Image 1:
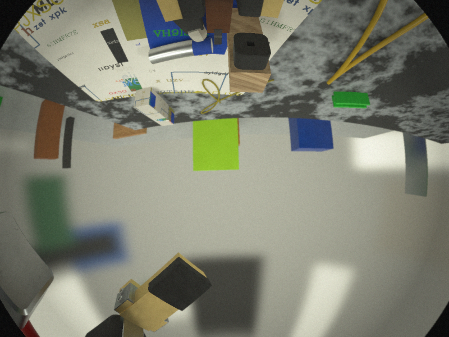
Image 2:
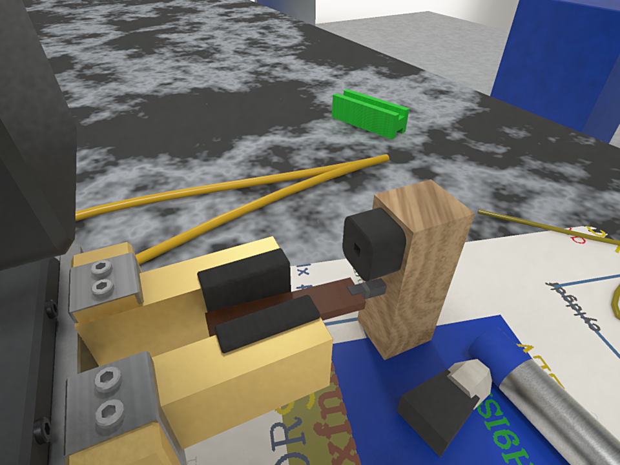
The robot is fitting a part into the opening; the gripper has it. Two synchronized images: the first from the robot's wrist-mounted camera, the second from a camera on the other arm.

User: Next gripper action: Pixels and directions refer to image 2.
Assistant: Swing the part's back end 4.6° toward the bottom of the picture, pivoting on its tip. Move the part 14 mm toward the top of the picture and 11 mm away from the viewer. Then guide it straight in.
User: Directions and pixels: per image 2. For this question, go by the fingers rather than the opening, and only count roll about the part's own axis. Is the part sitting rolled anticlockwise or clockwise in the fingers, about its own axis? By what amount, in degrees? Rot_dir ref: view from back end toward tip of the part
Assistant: Can't tell exactly from this view: probably between 21.0° clockwise and 17.0° anticlockwise. I'd look again from closer, or from another side.
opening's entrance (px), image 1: (250, 43)
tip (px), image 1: (217, 42)
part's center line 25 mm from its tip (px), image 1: (218, 8)
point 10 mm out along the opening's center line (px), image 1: (252, 31)
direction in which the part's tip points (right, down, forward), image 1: [-0.05, -0.07, 1.00]
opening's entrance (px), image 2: (357, 249)
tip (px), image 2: (383, 285)
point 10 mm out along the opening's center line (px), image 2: (332, 257)
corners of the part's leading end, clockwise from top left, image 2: (381, 277), (387, 285), (385, 294), (379, 285)
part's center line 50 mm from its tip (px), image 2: (231, 325)
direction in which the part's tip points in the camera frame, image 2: [0.93, -0.18, 0.32]
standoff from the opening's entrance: 0 mm
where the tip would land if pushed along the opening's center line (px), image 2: (384, 285)
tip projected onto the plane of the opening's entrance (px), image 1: (217, 42)
